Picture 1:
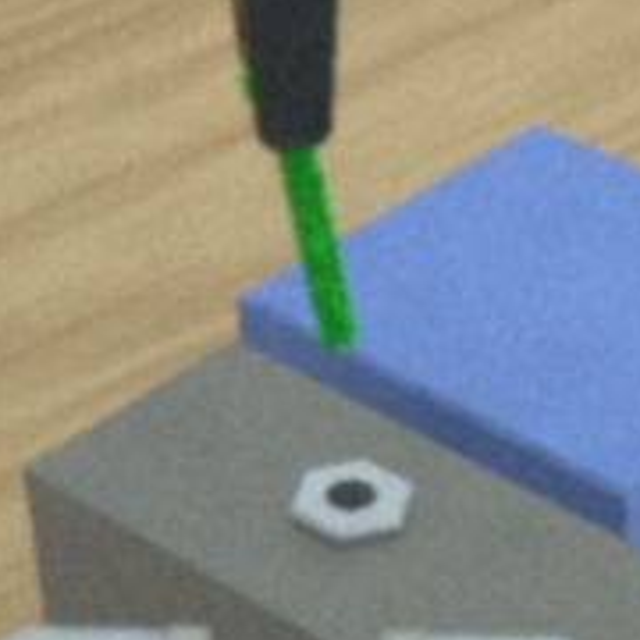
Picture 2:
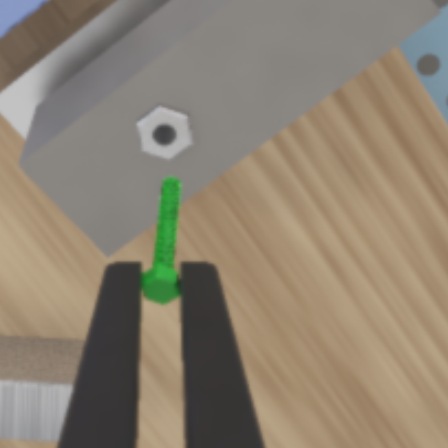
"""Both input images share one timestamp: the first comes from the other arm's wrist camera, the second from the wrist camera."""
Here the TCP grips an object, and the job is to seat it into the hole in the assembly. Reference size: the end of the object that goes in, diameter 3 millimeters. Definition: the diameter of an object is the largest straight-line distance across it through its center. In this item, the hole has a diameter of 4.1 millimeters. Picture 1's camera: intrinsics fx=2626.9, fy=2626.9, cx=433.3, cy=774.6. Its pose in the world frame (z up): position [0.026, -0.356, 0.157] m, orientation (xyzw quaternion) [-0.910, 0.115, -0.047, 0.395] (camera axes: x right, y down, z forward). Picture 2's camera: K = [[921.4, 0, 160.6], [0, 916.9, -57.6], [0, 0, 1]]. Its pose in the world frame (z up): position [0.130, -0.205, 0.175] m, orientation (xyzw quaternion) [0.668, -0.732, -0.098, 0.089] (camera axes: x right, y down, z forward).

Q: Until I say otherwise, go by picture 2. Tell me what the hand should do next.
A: Tilt the object's tail end 5 degrees to the right and 9 degrees toward the viewer, pivoting on its leading end. Shift the object 1 mm to the left and 1 mm toward the viewer. Then guide it straight in.

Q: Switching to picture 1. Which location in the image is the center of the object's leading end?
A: x=338, y=340

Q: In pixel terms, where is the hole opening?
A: x=351, y=495

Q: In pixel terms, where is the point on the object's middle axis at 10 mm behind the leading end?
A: x=311, y=216

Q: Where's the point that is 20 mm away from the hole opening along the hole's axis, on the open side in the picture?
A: x=343, y=268

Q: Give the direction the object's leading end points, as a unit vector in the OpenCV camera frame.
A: [0.17, 0.76, 0.63]

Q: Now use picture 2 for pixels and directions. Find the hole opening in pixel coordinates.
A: x=164, y=134

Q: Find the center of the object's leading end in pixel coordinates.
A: x=171, y=184

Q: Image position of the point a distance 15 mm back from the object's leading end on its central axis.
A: x=164, y=254

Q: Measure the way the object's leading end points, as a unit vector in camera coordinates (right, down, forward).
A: [0.08, -0.41, 0.91]

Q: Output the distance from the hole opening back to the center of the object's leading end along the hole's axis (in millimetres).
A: 15

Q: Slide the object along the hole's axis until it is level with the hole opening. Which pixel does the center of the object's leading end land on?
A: x=170, y=138

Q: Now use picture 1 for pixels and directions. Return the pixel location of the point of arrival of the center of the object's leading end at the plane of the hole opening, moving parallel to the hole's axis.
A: x=344, y=504

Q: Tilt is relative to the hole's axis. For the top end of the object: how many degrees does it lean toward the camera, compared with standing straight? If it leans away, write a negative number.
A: -4°

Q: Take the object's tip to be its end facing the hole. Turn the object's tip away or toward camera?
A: away
